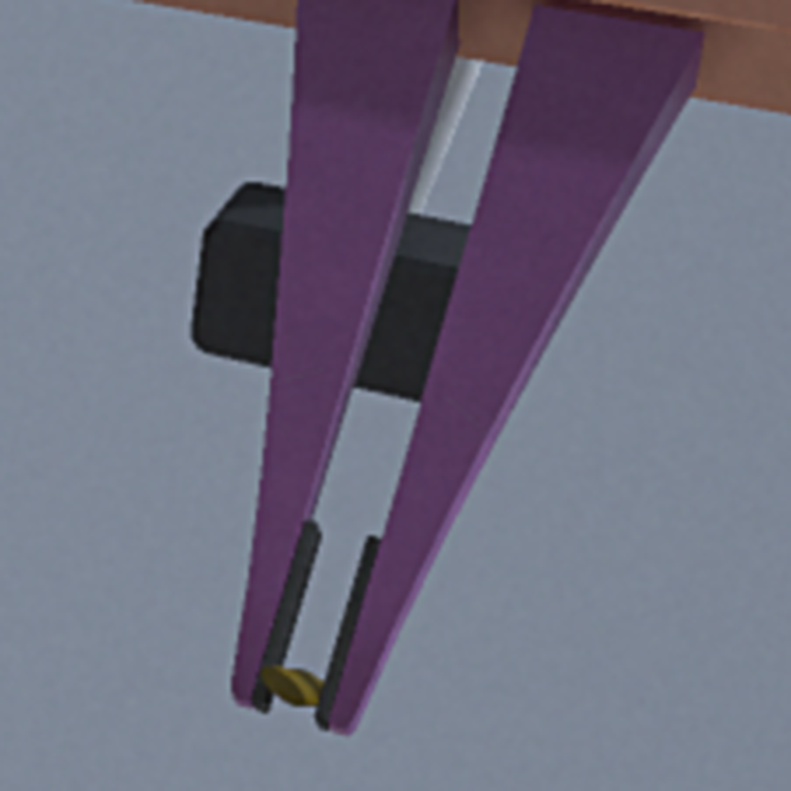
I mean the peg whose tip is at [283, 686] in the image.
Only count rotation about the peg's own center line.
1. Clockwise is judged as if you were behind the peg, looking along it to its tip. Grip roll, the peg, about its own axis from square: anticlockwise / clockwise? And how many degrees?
27 deg anticlockwise
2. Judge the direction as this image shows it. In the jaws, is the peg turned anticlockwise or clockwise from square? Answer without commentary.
Clockwise
